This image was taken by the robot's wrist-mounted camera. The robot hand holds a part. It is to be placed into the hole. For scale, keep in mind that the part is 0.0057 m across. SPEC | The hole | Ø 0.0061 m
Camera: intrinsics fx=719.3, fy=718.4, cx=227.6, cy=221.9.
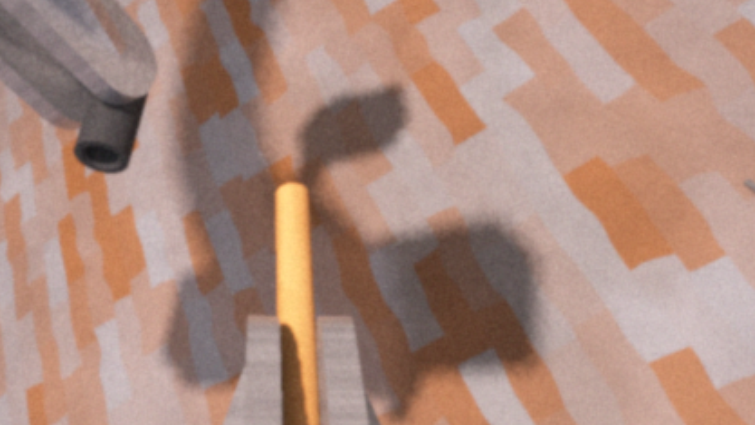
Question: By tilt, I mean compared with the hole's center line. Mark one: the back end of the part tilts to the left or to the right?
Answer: right
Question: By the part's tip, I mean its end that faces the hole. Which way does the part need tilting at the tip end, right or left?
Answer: Right
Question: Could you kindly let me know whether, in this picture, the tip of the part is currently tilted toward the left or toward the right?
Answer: The tip is tilted toward the left.
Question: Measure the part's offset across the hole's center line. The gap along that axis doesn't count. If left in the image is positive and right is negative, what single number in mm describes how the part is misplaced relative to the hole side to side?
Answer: -34 mm
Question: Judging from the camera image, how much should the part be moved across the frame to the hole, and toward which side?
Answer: 34 mm toward the left
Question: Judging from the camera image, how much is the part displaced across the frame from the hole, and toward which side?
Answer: 34 mm toward the right
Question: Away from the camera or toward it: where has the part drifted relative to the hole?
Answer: Toward it
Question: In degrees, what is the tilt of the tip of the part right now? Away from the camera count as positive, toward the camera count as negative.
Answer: +10°
